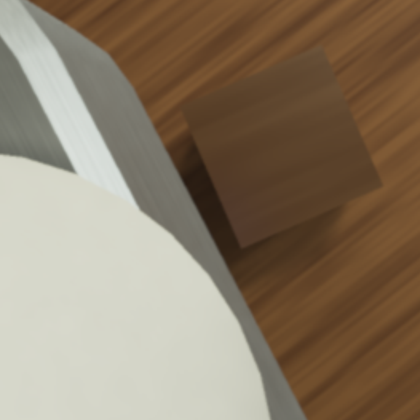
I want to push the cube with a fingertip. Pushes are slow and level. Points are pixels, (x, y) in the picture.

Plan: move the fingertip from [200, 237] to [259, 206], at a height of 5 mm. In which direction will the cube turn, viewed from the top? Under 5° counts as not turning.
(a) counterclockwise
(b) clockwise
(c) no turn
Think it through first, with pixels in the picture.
In the picture, it goes mostly right.
The center of mass is at [281, 148].
The push's line passes below the center of mass.
Pushing right, below the center of mass, turns it counterclockwise.
Answer: a
